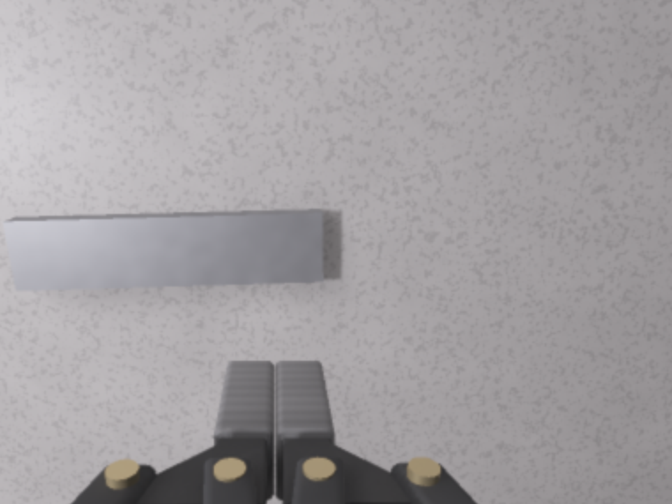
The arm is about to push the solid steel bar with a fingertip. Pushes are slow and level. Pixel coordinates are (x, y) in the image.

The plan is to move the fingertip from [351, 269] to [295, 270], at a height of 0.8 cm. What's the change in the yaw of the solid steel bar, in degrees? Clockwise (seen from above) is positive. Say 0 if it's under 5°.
0
